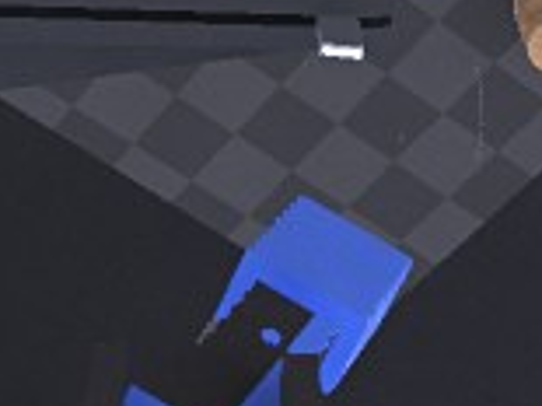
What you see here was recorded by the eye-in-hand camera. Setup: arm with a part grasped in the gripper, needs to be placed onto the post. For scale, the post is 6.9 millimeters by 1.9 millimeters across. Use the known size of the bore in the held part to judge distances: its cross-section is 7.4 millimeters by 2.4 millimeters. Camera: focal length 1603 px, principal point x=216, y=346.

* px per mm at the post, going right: 6.4
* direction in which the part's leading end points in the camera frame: [0.38, -0.43, 0.82]
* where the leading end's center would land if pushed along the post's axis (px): x=324, y=110
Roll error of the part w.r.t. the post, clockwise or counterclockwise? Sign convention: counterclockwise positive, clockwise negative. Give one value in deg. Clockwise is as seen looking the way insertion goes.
-16
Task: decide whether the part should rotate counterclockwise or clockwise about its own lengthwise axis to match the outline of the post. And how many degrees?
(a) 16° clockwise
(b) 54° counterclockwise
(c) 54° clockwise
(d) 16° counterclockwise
d
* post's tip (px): x=341, y=52
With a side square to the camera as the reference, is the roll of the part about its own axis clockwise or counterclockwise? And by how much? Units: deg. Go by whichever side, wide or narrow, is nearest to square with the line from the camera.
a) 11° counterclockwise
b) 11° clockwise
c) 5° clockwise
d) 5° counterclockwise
a
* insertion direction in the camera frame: [0.02, -0.53, 0.85]
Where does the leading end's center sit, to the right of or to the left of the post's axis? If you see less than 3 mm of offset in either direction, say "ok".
left
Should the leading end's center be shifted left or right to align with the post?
right
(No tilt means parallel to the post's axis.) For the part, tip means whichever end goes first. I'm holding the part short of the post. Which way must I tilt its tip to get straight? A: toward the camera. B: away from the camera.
A
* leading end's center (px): x=338, y=262
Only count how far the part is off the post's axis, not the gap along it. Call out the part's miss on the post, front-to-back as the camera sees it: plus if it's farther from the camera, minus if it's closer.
+9.4 mm
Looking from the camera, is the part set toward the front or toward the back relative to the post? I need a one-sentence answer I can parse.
It is set toward the back.
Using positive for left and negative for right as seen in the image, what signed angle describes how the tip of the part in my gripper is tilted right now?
-21°
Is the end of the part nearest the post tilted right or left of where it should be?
right
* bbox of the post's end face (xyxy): [320, 45, 362, 58]
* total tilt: 22°
